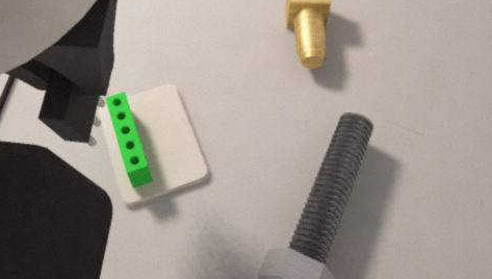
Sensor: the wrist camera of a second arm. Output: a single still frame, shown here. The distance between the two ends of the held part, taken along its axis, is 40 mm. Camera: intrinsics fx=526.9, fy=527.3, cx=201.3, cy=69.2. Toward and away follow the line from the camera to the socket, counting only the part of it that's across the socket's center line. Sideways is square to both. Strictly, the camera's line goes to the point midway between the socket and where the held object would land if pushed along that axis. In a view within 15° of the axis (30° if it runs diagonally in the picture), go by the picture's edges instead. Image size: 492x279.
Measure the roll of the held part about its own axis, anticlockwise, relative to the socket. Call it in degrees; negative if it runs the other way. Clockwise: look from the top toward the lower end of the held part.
-28

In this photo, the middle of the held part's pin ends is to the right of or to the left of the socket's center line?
Left

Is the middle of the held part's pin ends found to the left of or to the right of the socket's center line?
Left

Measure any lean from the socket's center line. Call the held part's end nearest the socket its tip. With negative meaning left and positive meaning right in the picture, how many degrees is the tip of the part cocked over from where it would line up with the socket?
8°

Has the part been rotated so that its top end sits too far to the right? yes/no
no

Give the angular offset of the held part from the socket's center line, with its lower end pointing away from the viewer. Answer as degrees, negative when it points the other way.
8

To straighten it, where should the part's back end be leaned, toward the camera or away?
It should be leaned away from the camera.

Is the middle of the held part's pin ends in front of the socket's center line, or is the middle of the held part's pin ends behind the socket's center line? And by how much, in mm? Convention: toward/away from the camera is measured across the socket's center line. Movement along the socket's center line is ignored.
3.8 mm in front

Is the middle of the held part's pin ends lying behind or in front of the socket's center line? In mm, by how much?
3.8 mm in front

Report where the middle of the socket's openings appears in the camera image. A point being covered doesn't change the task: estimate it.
[125, 130]

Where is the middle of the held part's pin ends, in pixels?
[101, 104]

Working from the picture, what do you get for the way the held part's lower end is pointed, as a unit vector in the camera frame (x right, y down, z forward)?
[0.12, 0.42, 0.90]

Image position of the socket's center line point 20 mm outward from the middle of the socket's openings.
[117, 107]

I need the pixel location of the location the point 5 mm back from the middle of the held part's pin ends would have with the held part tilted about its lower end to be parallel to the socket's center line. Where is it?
[99, 97]

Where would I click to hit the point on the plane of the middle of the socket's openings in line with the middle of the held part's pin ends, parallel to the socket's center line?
[116, 141]
